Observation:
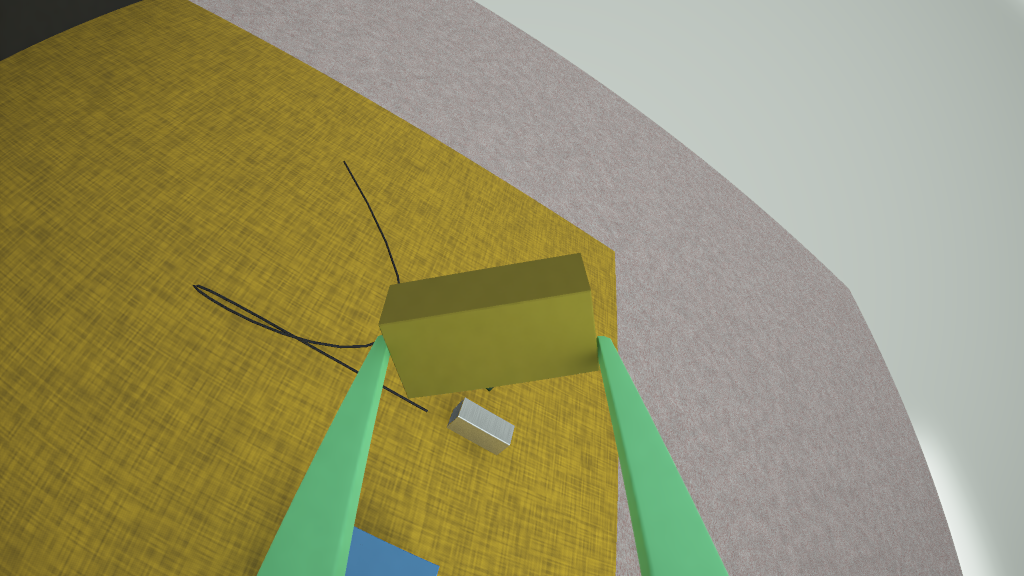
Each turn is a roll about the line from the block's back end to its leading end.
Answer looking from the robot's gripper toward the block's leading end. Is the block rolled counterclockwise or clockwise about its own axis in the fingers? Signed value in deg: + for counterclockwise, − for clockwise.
12

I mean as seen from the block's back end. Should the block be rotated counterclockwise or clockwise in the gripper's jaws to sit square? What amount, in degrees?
Clockwise, 12 degrees

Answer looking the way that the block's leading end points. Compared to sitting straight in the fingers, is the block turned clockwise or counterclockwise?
Counterclockwise
